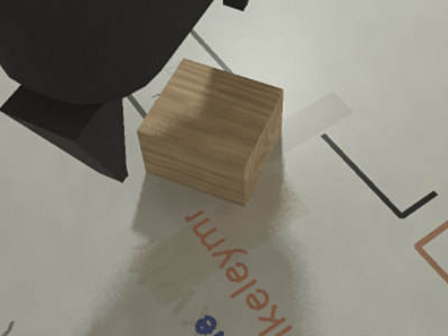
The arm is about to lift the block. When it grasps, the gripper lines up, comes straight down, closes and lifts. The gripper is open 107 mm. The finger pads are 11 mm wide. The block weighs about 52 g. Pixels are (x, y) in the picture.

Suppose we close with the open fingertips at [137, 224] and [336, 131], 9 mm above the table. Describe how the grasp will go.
It slips out as the fingers close.
